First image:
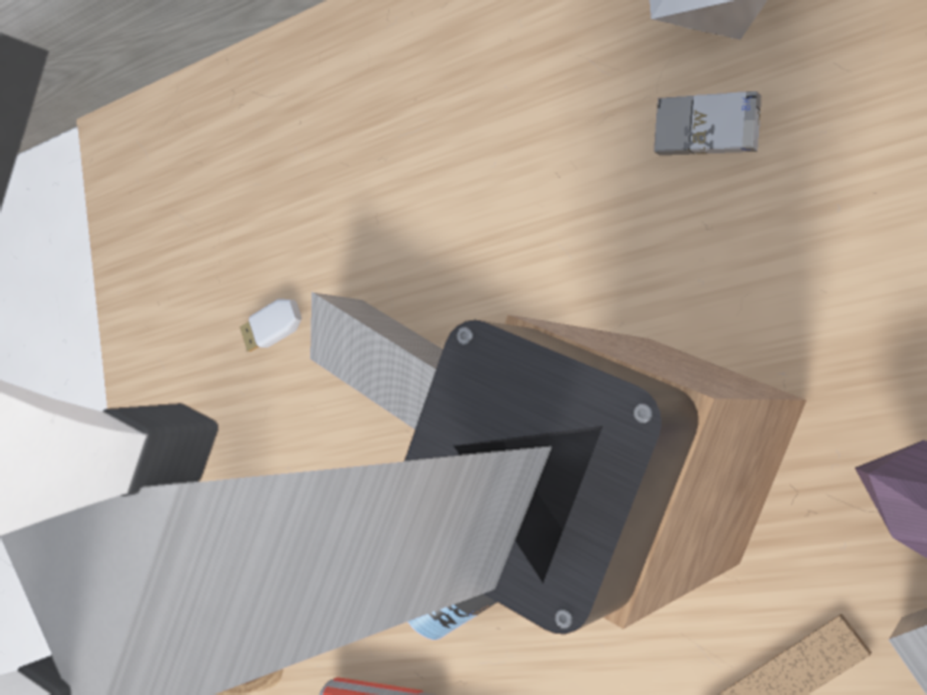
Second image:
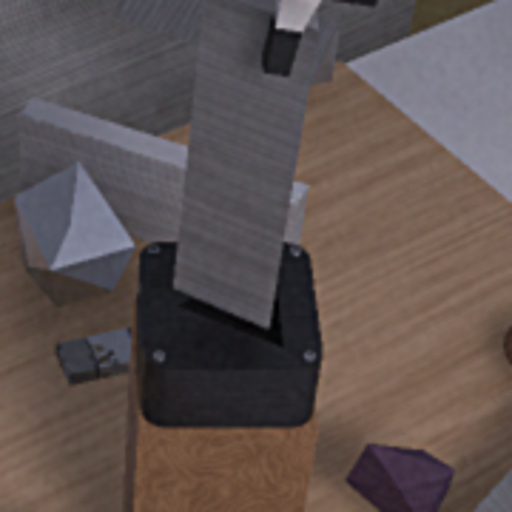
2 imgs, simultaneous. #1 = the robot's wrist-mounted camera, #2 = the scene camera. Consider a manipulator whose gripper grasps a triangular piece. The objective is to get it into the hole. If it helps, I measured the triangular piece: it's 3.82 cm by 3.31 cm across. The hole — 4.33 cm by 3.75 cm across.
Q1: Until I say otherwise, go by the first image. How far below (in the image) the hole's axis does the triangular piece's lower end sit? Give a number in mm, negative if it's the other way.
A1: 1
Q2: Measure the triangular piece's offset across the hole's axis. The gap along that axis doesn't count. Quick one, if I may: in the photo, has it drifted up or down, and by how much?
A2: Down, 1 mm
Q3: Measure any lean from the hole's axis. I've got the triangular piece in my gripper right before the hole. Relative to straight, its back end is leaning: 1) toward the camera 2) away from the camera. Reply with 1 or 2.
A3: 1
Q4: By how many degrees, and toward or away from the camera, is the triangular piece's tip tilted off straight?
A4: 2 degrees, away from the camera.
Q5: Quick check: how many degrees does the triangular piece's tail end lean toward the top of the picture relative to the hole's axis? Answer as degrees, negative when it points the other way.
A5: 0
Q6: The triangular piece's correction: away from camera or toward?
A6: Toward the camera.
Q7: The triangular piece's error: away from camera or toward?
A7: Away from the camera.
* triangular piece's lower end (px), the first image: [485, 498]
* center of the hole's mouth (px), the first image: [530, 484]
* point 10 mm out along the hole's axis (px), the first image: [513, 487]
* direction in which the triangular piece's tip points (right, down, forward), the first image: [0.47, 0.05, 0.88]
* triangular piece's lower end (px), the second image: [234, 290]
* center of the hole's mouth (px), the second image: [244, 305]
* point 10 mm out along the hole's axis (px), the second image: [247, 285]
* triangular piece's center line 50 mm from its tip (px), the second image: [250, 180]
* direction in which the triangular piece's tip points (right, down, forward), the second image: [-0.05, 0.64, 0.77]
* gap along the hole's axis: 12 mm
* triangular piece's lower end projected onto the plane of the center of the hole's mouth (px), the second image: [232, 315]
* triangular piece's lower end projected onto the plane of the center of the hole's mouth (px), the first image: [508, 494]
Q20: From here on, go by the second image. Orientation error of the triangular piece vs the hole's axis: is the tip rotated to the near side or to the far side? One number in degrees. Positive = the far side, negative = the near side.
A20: -1
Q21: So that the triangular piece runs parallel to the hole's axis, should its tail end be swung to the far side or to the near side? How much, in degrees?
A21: near side, 1°
